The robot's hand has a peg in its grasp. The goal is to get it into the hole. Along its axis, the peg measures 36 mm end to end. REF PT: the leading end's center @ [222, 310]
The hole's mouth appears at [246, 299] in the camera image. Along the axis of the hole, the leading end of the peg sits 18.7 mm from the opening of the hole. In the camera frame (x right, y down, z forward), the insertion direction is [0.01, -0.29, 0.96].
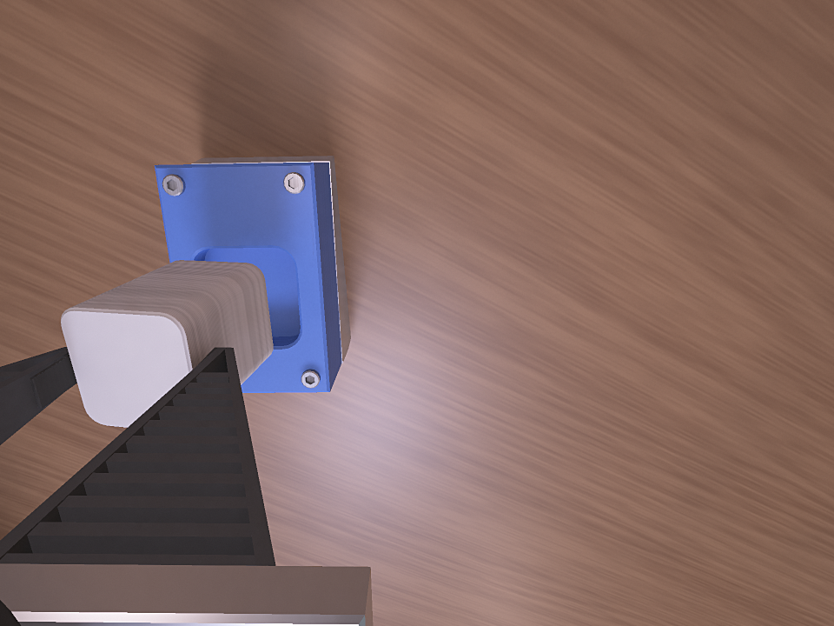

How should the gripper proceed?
Tilt the peg's rear end 8.7° right and 4.7° up in the image, pivoting on its leading end. Move the peg 0.21 cm down in the image. Then push it straight in.
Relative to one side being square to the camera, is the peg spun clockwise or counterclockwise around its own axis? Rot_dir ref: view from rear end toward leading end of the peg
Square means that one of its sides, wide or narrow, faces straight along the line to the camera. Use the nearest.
Clockwise
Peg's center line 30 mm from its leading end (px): [149, 360]
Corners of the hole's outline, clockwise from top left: [188, 249], [292, 247], [301, 346], [202, 347]
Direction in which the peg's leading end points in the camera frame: [0.16, -0.36, 0.92]
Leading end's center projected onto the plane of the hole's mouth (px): [245, 292]
